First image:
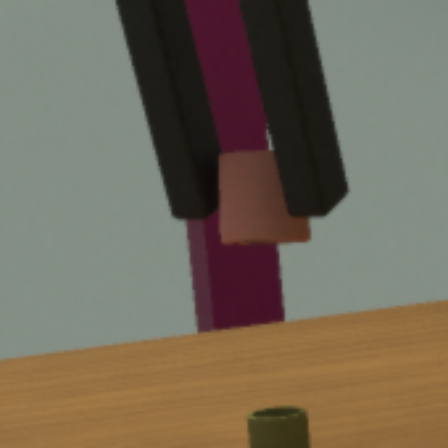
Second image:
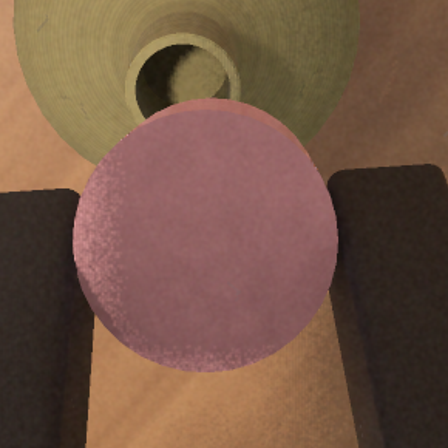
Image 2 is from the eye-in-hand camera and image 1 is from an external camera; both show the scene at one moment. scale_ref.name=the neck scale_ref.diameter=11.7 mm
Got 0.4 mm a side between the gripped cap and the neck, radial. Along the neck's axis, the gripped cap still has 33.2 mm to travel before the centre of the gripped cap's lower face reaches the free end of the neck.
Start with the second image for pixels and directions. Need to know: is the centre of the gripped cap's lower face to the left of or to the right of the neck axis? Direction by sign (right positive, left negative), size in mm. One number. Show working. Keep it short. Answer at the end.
Leading end at [211, 208], neck at [183, 90]
Gap along the axis ≈ 33.2 mm
Pushed straight on, it lands at [209, 112]
Its miss has a component of 26.5 px right
Scale that way ≈ 9.94 px/mm
Offset = 26.5 / 9.94 = 2.7 mm
Answer: 2.7
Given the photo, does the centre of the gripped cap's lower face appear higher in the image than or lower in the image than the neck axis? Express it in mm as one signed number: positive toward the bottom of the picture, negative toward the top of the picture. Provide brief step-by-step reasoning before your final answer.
Leading end at [211, 208], neck at [183, 90]
Gap along the axis ≈ 33.2 mm
Pushed straight on, it lands at [209, 112]
Its miss has a component of 21.6 px toward the bottom of the picture
Scale that way ≈ 9.69 px/mm
Offset = 21.6 / 9.69 = 2.2 mm
Answer: 2.2
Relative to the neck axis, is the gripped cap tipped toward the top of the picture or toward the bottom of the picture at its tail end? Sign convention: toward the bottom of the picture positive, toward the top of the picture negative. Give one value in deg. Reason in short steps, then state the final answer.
Leading end at [211, 208]
10 mm back along its center line: [208, 227]
If it were straight, that would be at [212, 251]
The difference has a component of 23.0 px toward the top of the picture
At about 13.95 px/mm, that's 23.0 / 13.95 = 1.6 mm
Its tail end leans asin(1.6 / 10) = 9° that way, so its leading end points toward the bottom of the picture
Answer: -9
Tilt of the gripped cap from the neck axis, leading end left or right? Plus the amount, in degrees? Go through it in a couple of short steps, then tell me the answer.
Leading end at [211, 208]
10 mm back along its center line: [208, 227]
If it were straight, that would be at [212, 251]
The difference has a component of 3.9 px left
At about 14.66 px/mm, that's 3.9 / 14.66 = 0.3 mm
Its tail end leans asin(0.3 / 10) = 2° that way, so its leading end points right
Answer: Right, 2°
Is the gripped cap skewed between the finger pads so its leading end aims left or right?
Right
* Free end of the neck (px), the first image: [276, 412]
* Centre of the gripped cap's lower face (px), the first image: [265, 242]
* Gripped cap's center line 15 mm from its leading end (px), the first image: [263, 161]
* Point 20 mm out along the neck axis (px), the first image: [266, 309]
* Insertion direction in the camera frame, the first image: [0.09, 0.97, 0.22]
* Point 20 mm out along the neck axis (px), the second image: [179, 138]
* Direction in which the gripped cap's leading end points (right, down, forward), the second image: [-0.04, -0.06, 1.00]
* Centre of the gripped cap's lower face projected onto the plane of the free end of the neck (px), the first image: [282, 415]
